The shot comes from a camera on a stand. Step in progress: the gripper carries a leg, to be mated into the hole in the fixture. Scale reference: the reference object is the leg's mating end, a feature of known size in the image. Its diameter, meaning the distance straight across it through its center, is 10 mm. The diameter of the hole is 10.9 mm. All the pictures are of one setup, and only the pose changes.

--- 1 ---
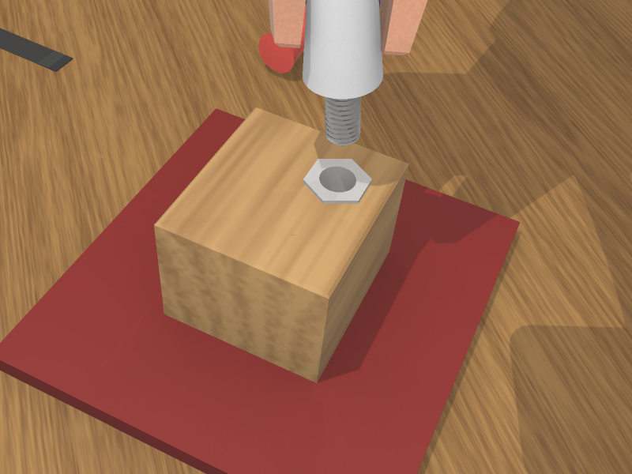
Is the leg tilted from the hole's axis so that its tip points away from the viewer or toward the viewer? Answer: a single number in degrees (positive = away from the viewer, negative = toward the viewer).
-1
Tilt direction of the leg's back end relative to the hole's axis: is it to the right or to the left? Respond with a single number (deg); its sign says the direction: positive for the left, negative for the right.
6
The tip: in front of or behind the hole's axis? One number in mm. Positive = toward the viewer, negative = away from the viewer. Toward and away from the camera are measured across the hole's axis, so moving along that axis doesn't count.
-1.9
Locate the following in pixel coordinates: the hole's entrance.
x=337, y=179
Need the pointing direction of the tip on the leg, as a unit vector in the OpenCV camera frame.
[0.03, 0.68, 0.73]

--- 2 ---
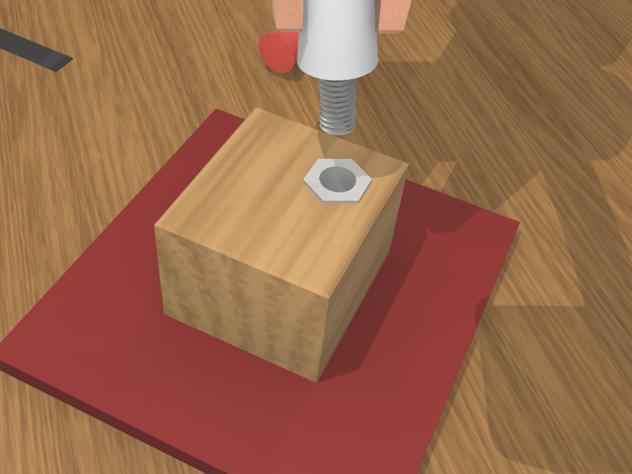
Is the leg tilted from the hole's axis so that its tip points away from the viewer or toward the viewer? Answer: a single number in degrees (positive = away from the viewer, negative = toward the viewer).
-7
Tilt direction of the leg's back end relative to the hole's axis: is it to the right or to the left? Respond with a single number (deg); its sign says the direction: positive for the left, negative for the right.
6
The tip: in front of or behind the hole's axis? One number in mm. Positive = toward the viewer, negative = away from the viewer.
-1.7
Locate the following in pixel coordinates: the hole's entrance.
x=337, y=179
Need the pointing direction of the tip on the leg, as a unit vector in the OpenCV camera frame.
[0.02, 0.76, 0.65]

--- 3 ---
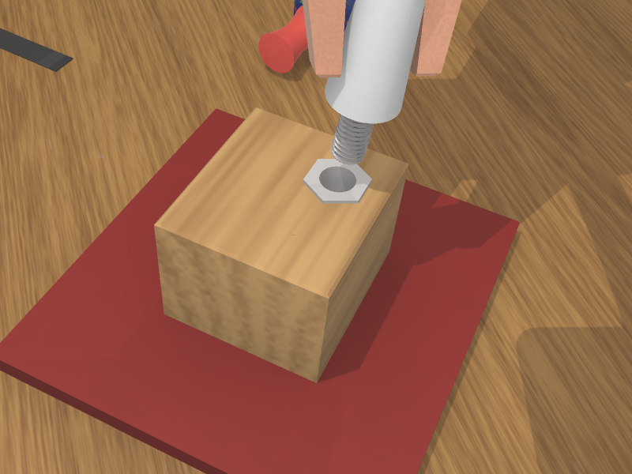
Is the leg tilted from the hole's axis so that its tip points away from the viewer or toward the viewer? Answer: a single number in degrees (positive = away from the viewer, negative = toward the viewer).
-1
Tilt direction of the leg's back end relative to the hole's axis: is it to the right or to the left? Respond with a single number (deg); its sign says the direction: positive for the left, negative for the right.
-6
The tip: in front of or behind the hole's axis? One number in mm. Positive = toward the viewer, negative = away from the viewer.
-1.5
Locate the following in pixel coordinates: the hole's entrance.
x=337, y=179
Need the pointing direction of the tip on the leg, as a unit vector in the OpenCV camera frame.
[-0.18, 0.66, 0.73]

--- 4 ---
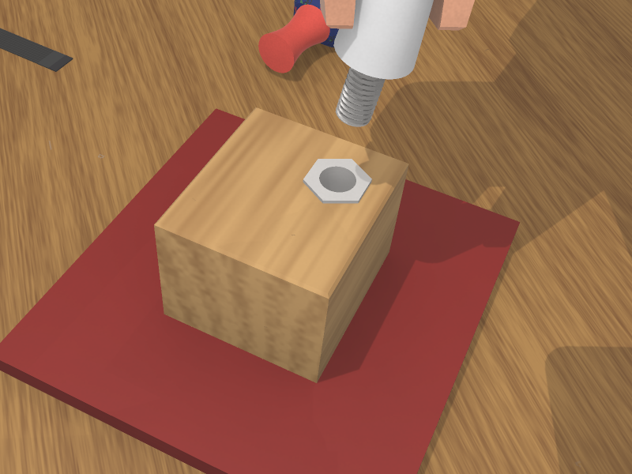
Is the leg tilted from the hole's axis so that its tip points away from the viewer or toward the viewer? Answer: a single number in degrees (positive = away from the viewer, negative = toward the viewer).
-2
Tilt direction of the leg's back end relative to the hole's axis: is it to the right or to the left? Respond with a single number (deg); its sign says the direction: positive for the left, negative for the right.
-9
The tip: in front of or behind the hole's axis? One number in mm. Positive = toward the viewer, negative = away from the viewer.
0.6
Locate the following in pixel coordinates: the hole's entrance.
x=337, y=179
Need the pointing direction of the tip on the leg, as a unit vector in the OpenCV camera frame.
[-0.23, 0.66, 0.71]

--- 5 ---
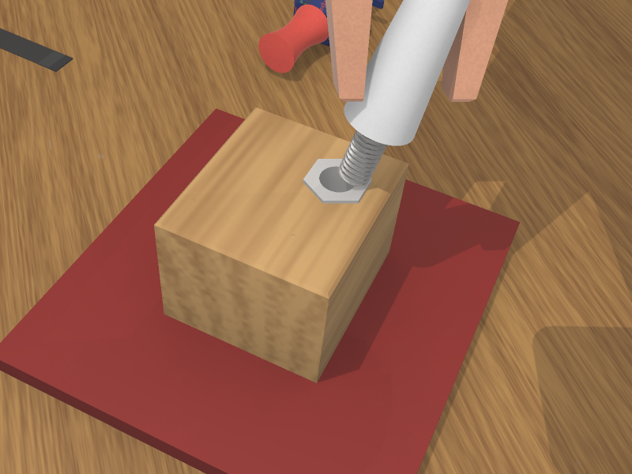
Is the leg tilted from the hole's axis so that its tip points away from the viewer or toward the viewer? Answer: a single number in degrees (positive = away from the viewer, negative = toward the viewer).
-7
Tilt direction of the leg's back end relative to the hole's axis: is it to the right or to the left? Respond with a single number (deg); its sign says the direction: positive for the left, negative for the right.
-14
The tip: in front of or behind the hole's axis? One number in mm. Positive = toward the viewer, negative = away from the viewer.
-0.8
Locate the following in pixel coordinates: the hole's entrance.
x=337, y=179
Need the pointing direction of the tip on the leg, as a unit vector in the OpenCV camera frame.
[-0.33, 0.70, 0.64]

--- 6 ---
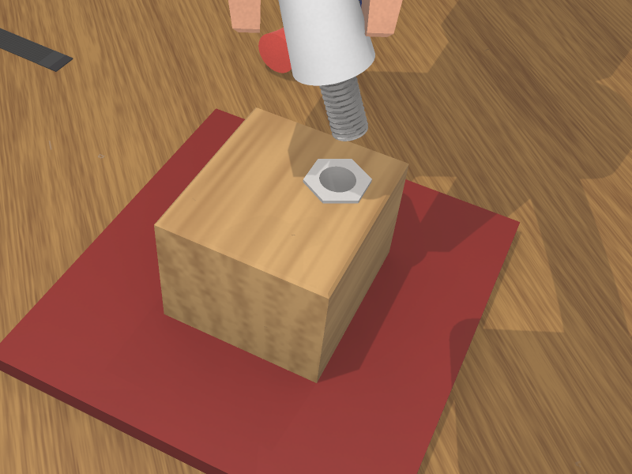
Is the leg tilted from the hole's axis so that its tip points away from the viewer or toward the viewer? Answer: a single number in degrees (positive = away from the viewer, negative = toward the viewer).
-7
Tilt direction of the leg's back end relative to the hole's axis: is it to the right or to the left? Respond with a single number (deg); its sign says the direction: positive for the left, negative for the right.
19
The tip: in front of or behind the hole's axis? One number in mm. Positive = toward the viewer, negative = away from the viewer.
6.7
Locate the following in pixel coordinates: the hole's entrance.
x=337, y=179
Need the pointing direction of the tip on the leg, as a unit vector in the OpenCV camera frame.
[0.24, 0.75, 0.62]

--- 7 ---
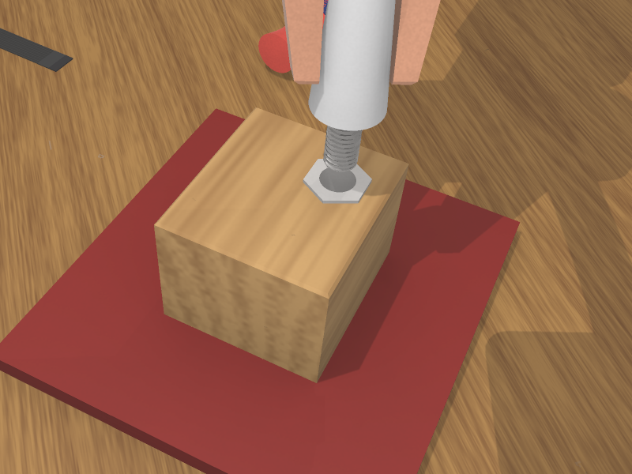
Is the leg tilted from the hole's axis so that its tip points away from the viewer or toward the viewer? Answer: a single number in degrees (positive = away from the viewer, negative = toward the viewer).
0
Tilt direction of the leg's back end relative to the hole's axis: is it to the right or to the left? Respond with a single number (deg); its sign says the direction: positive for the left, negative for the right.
0
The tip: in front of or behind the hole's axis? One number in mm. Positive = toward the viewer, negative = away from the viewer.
0.0
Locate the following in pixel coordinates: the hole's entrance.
x=337, y=179
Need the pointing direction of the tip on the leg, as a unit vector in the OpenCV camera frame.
[-0.07, 0.67, 0.74]

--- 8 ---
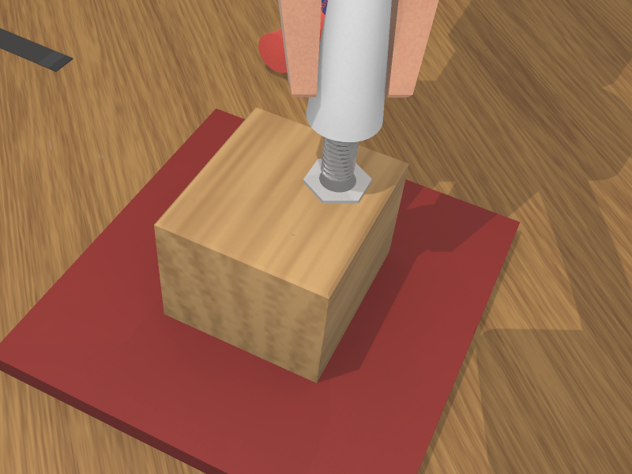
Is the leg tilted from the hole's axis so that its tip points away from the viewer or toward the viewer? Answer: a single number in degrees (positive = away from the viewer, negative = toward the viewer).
0
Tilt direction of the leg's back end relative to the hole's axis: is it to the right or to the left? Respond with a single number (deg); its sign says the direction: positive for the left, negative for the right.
0
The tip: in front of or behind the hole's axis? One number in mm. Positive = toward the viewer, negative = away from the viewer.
-1.4
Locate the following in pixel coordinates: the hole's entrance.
x=337, y=179
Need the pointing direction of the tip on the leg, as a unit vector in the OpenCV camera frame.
[-0.07, 0.67, 0.74]
